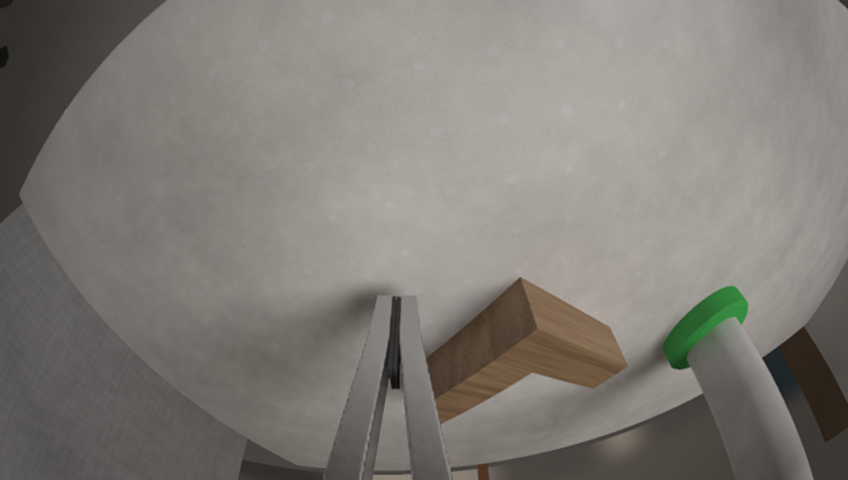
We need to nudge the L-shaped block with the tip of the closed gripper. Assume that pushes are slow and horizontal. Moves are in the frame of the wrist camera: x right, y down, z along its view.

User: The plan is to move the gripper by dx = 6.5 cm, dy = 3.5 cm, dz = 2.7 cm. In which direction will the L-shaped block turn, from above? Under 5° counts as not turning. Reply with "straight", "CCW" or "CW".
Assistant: straight
